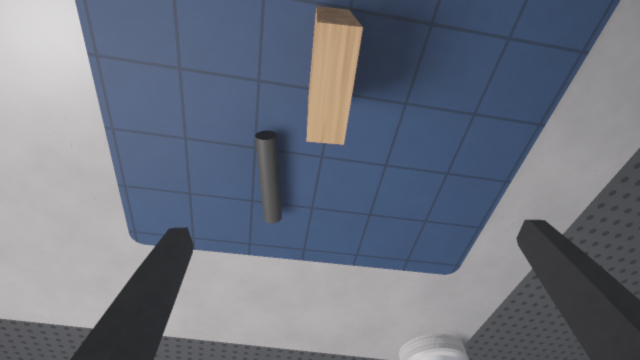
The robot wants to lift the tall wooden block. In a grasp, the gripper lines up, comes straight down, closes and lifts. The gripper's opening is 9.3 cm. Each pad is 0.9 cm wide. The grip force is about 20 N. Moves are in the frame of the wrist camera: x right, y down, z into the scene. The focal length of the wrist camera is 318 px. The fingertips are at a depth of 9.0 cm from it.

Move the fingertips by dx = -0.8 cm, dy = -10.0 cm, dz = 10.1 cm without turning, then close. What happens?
It's held firmly, and lifts cleanly.

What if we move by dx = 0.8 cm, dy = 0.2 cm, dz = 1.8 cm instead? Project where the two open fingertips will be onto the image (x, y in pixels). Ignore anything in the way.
[237, 232] and [511, 226]

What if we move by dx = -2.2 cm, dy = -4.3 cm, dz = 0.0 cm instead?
[113, 85] and [443, 78]

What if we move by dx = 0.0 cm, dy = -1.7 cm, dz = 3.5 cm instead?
[227, 178] and [464, 173]

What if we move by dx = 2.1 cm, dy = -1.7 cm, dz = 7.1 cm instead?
[288, 177] and [472, 173]

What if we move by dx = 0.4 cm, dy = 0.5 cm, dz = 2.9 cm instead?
[233, 236] and [482, 230]
